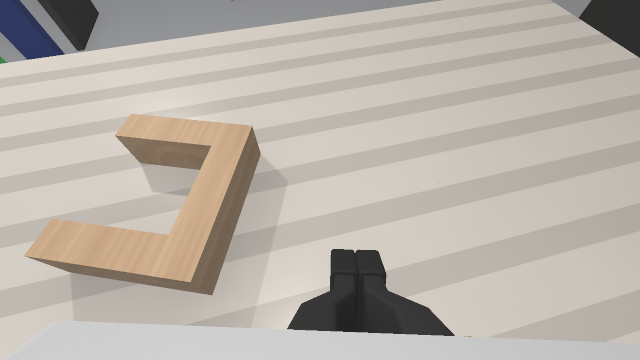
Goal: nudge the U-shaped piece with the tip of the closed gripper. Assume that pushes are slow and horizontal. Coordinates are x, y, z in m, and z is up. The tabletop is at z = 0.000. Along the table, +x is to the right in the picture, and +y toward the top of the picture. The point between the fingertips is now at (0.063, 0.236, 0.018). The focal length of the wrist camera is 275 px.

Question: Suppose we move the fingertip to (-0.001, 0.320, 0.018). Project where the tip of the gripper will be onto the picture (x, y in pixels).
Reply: (225, 122)

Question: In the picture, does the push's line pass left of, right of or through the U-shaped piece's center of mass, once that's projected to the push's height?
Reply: Right of it

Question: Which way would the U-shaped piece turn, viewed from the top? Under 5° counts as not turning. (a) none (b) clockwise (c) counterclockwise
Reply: c

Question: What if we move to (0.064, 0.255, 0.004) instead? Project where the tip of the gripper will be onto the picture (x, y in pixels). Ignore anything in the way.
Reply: (349, 243)
